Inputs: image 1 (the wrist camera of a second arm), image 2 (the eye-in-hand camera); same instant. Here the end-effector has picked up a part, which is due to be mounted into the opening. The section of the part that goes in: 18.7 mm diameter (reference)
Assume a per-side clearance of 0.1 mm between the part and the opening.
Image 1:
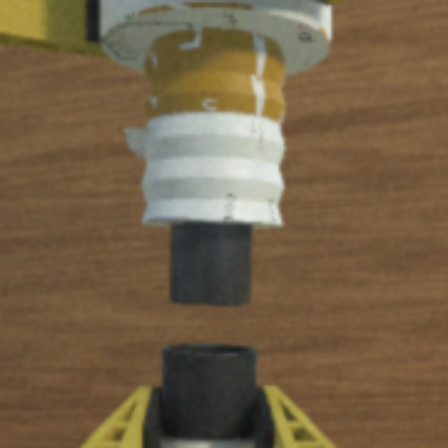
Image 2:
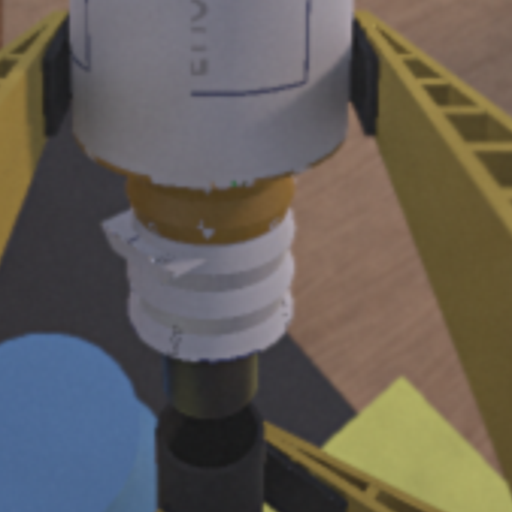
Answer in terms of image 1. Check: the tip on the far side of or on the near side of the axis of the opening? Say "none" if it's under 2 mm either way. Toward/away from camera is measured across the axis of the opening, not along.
none
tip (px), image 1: [210, 303]
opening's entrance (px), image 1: [209, 348]
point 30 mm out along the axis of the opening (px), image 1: [212, 215]
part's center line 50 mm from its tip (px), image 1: [214, 77]
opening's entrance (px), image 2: [209, 428]
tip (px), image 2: [210, 383]
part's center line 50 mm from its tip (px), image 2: [210, 147]
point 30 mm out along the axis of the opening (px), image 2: [210, 293]
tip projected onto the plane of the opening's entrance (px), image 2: [209, 428]
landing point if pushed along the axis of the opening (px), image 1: [209, 348]
